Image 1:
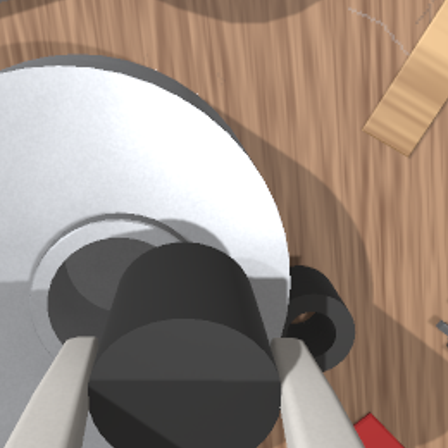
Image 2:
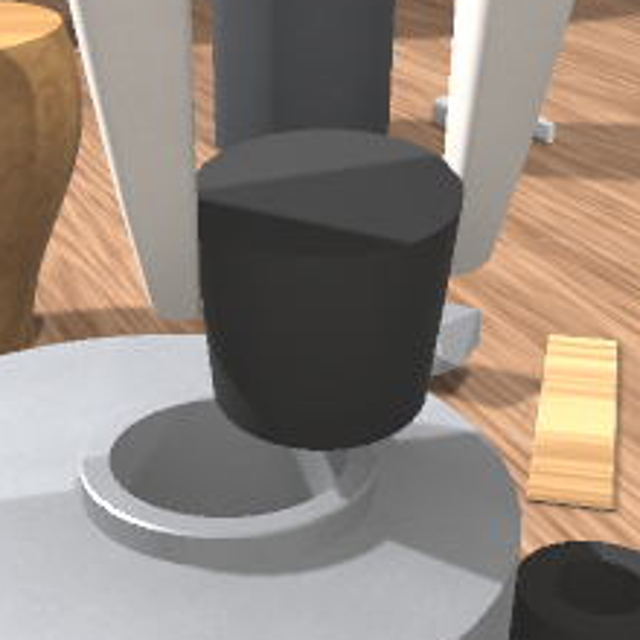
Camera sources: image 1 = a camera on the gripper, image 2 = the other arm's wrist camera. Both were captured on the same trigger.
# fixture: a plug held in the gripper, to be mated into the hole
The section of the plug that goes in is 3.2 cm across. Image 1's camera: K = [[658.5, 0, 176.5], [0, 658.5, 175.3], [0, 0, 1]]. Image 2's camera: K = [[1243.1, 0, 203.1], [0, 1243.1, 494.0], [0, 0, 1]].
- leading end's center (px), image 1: [184, 302]
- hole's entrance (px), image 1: [120, 305]
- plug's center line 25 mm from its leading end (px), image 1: [184, 381]
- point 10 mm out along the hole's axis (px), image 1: [117, 326]
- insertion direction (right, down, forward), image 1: [-0.03, -0.25, 0.97]
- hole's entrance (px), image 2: [227, 453]
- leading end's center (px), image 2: [319, 384]
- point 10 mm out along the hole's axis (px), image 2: [226, 388]
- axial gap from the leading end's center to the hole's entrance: 6.7 mm
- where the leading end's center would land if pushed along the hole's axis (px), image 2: [318, 426]
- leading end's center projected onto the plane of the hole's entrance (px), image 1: [183, 289]
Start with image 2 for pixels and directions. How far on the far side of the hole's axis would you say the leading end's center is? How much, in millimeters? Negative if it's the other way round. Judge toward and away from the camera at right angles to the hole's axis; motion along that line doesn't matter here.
+7.6
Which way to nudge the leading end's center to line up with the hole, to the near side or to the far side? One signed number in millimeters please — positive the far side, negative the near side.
-7.6
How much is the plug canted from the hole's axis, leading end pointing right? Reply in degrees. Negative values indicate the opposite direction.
0
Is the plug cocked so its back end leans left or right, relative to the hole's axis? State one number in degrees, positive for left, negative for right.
0
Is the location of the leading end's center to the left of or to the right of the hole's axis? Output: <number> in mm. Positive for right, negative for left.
+12.7
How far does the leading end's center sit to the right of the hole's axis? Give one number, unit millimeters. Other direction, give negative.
+12.7
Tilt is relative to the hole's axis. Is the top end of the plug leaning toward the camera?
Yes
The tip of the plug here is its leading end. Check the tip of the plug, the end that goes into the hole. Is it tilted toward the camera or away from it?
Away from it
